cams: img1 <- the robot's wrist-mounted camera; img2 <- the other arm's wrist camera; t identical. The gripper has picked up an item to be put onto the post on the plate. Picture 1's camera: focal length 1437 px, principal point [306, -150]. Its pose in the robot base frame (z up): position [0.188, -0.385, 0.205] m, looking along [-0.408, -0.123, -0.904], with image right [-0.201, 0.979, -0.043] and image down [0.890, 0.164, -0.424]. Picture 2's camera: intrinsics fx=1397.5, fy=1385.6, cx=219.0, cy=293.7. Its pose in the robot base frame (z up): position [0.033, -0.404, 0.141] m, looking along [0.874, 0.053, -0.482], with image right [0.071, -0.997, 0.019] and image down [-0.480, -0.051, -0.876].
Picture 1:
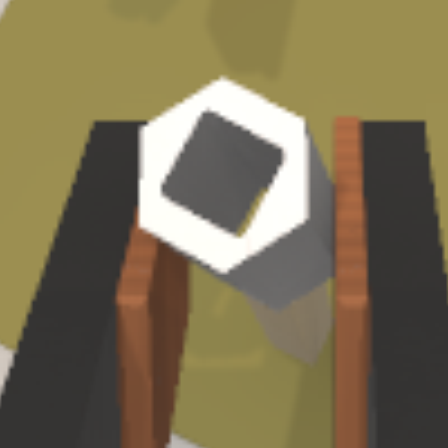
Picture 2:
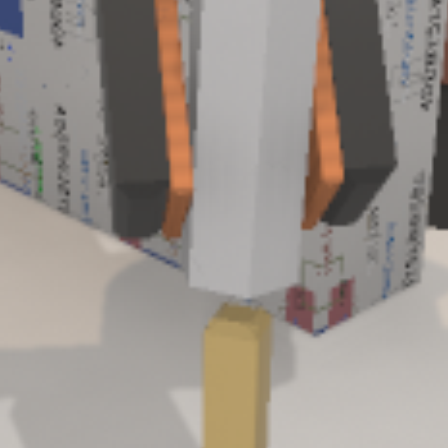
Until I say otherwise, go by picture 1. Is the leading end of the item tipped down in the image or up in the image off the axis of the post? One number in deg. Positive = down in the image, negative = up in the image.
-3.2
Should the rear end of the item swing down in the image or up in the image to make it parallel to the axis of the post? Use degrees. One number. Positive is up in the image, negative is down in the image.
3.2
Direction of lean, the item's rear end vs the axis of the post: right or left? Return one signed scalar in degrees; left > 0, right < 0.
2.4
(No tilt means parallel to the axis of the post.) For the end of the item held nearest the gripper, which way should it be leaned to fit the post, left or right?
right
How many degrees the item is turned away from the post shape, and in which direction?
3.4° clockwise
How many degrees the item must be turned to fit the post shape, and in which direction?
3.4° counterclockwise
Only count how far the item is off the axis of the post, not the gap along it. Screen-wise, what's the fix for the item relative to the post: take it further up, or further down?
Take it further down on the screen.
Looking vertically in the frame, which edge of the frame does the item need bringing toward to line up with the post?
The bottom edge
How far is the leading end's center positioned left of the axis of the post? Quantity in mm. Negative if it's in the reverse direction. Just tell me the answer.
-0.5
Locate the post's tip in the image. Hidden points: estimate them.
[275, 259]
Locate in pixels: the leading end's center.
[276, 236]
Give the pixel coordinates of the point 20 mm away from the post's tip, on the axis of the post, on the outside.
[260, 219]
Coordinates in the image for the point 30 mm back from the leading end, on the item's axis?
[233, 185]
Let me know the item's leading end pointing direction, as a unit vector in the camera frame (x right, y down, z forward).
[0.09, 0.37, 0.92]
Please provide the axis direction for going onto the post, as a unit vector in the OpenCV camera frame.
[0.04, 0.42, 0.90]
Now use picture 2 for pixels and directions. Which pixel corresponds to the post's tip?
[238, 313]
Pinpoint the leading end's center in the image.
[237, 274]
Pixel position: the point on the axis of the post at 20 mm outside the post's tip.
[243, 146]
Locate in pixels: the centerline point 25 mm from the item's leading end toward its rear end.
[252, 48]
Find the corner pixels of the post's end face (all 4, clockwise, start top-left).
[223, 299], [268, 306], [254, 328], [209, 320]
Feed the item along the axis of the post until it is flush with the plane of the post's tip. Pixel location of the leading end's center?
[236, 319]
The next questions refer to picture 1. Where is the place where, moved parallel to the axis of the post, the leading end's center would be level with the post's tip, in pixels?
[280, 247]
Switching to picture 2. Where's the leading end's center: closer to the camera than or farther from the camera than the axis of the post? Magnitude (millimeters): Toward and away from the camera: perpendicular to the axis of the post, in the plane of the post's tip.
Closer, 1.2 mm
